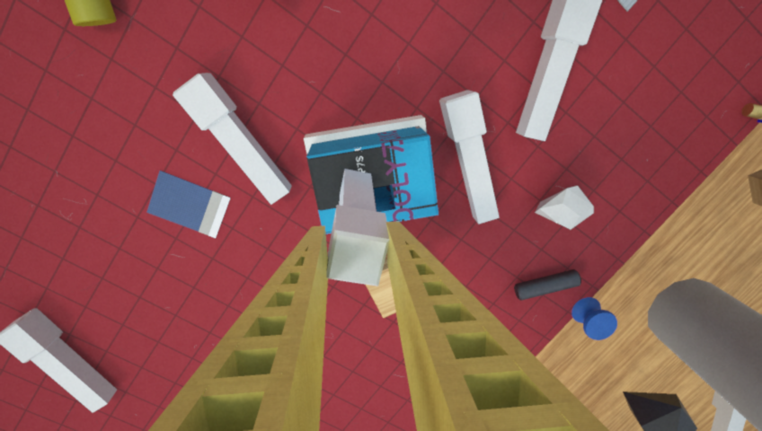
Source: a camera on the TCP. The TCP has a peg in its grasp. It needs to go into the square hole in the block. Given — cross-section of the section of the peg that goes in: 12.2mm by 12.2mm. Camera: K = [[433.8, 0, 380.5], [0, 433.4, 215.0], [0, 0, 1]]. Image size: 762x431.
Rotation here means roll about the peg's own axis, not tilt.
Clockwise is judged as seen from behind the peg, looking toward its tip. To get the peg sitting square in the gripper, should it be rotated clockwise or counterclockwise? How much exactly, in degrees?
Counterclockwise, 14 deg
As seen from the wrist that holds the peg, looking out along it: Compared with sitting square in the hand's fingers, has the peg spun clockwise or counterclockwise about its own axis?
Clockwise
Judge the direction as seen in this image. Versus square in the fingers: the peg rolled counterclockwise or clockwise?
Clockwise
